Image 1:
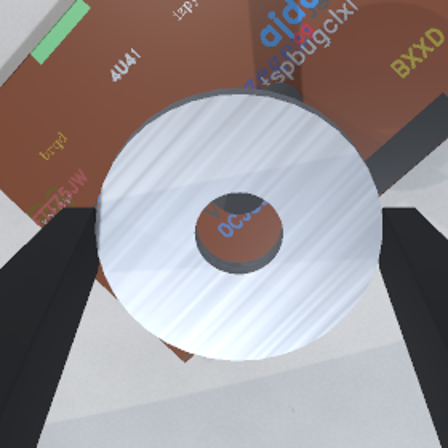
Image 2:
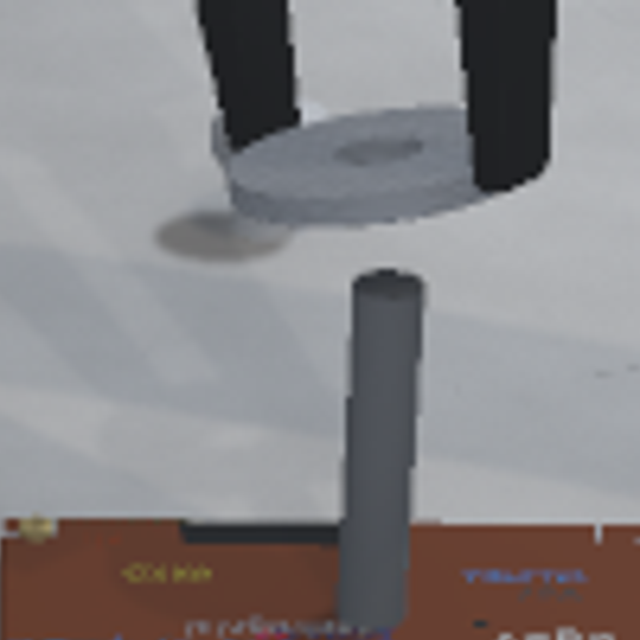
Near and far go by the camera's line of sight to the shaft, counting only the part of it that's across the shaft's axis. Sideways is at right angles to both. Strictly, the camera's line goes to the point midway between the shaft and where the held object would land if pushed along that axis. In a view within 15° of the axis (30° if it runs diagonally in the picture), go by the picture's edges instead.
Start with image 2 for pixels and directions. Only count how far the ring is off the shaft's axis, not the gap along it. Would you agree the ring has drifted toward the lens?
No
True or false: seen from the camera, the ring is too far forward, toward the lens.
False
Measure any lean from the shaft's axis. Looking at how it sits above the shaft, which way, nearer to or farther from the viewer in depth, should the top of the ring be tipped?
Toward the viewer
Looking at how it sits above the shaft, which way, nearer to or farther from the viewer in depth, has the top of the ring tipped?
Away from the viewer
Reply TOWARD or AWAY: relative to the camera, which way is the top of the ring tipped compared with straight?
AWAY
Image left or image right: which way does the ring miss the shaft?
Image left
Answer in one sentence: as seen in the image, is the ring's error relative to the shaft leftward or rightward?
Its error is leftward.
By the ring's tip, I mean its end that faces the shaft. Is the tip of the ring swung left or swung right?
It's swung right.
